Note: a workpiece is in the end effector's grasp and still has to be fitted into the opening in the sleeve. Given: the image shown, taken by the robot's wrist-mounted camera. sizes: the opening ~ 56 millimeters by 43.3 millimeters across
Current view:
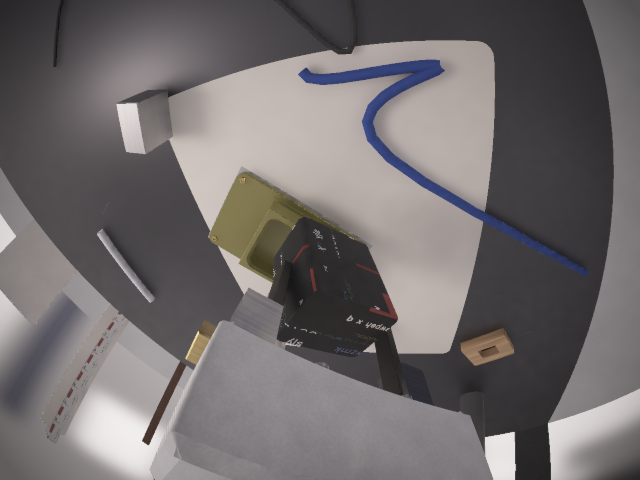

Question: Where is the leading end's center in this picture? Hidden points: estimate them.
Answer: (321, 254)

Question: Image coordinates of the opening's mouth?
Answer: (292, 261)

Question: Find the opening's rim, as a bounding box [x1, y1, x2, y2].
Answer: [246, 217, 341, 298]

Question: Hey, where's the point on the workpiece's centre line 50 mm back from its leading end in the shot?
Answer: (334, 314)

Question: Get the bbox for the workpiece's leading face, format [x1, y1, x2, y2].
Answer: [272, 215, 369, 285]

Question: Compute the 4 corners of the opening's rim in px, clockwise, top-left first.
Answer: (272, 217), (341, 258), (310, 298), (246, 262)

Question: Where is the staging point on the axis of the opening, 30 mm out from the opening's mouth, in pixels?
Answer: (285, 285)

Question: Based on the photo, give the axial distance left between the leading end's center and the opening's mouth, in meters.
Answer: 0.0151 m

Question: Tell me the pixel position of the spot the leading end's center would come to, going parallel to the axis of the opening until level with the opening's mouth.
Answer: (322, 243)

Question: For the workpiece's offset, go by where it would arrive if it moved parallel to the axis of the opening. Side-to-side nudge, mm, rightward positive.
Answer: -18.0 mm

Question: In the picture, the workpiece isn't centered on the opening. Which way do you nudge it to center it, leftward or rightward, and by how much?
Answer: Leftward, 18.0 mm

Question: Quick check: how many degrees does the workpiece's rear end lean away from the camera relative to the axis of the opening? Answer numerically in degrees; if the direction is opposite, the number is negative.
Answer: 6

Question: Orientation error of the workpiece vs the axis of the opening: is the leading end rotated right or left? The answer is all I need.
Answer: Left

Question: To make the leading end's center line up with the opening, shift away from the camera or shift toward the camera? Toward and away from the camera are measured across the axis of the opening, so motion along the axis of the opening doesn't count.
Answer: Away

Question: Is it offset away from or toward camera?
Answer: Toward
